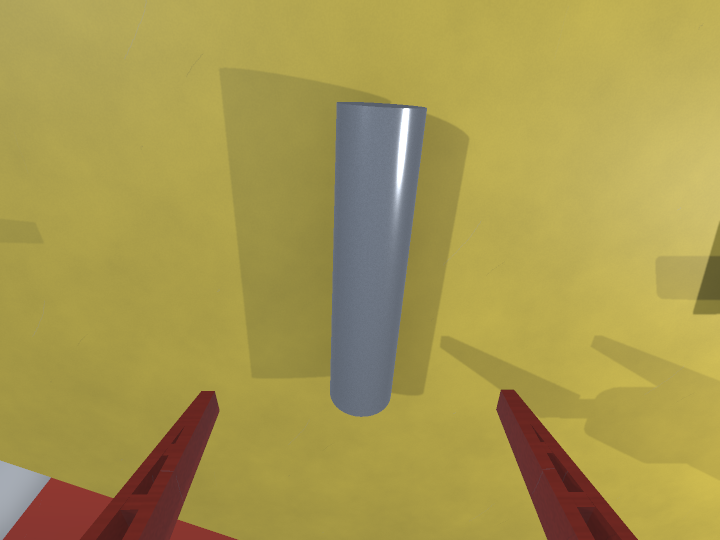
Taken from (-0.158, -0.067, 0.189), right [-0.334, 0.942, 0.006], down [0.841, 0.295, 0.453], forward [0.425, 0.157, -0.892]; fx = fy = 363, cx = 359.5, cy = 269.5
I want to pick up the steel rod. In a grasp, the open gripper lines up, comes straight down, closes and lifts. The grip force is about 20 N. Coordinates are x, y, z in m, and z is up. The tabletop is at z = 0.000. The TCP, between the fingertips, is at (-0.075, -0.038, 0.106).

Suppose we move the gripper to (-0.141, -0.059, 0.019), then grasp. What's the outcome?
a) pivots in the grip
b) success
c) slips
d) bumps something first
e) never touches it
a

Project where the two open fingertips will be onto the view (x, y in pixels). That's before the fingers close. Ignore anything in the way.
(261, 134) and (460, 134)

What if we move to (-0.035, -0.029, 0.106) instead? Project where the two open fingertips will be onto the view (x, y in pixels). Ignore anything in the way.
(222, 482) and (464, 481)

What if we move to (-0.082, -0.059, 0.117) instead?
(126, 396) and (454, 394)

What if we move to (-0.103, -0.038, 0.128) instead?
(204, 391) and (590, 389)

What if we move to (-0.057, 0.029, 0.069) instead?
(387, 399) and (580, 398)

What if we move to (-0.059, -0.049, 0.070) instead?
(214, 352) and (425, 351)

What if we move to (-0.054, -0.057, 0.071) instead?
(190, 360) and (402, 359)

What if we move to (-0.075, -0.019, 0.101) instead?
(279, 402) and (542, 401)
